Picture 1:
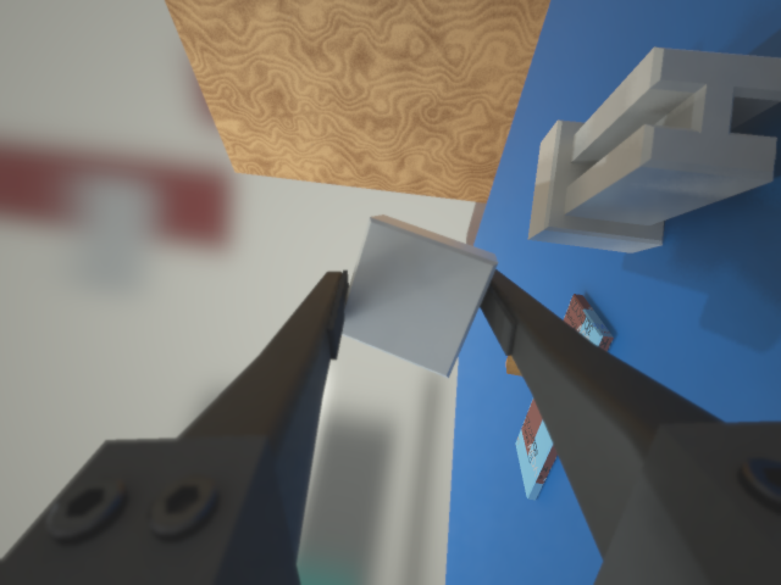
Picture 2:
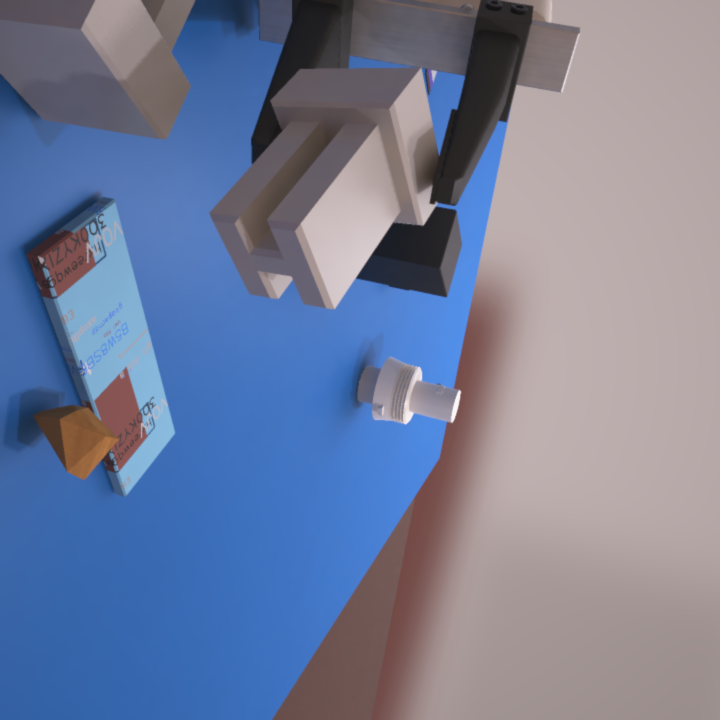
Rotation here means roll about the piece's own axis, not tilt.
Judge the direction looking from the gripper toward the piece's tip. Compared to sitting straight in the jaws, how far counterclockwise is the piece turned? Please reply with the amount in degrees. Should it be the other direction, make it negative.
-19

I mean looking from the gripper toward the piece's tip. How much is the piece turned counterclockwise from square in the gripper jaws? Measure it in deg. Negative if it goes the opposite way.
-19

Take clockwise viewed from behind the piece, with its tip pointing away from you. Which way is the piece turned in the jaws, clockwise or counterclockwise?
clockwise

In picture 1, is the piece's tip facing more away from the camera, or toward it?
away
